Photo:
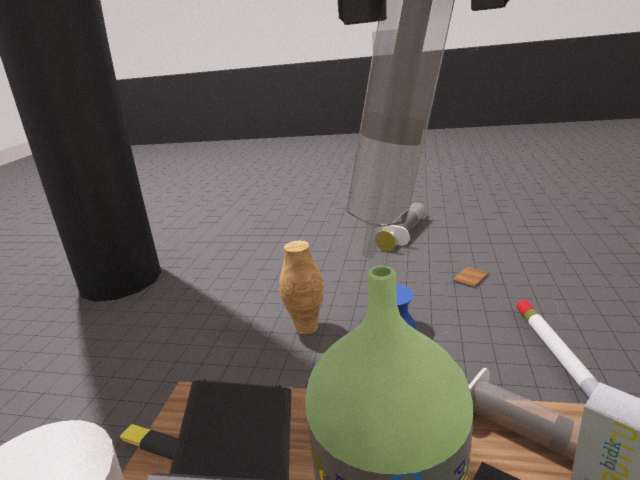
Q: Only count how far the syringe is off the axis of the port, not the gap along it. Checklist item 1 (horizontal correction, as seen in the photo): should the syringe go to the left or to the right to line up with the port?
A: Right
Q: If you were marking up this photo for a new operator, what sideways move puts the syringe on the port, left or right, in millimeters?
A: Right, 3.5 mm
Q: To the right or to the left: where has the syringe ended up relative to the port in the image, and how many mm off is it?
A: To the left, 3.5 mm
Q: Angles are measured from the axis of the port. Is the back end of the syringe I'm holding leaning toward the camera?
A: No.
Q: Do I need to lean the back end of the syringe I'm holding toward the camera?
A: Yes.
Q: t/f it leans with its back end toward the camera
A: false
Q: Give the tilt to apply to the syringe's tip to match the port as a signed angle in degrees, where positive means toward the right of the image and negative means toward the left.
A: +13°
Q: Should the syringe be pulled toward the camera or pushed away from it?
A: pulled
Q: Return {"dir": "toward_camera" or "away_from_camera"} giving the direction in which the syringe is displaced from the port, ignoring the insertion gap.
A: {"dir": "away_from_camera"}
